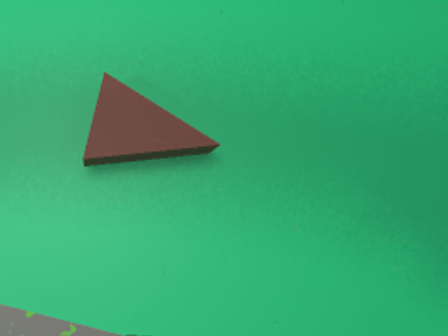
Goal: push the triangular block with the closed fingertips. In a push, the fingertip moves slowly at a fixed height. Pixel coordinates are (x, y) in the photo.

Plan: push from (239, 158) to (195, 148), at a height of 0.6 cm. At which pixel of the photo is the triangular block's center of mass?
(133, 130)

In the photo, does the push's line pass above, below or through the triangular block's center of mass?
Through it

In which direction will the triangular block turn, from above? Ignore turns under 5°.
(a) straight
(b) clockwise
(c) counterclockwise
a
